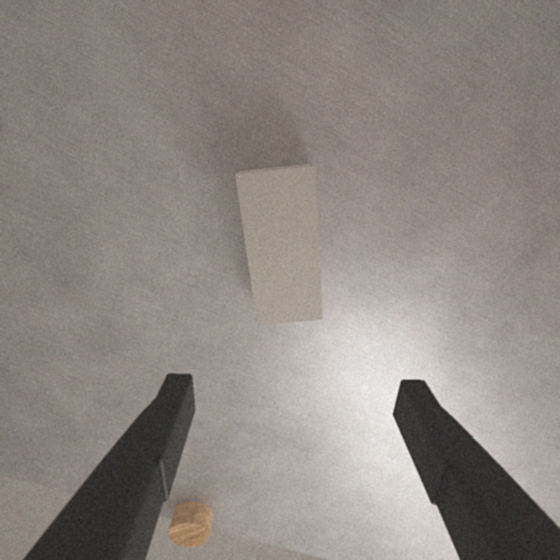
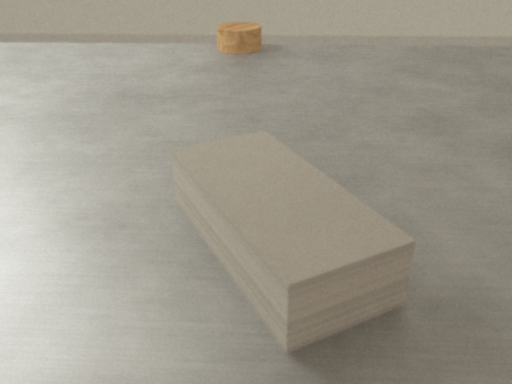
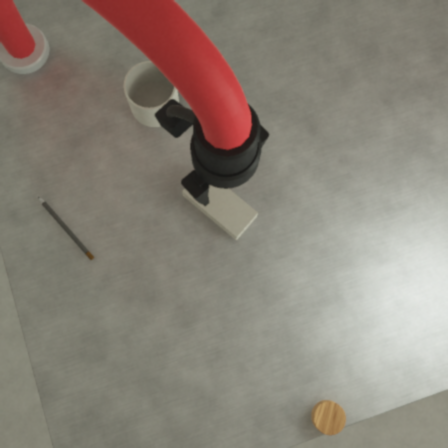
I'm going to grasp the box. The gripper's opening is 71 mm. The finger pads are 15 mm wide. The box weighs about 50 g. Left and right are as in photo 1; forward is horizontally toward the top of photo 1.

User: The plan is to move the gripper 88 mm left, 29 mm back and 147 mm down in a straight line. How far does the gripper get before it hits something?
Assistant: All the way
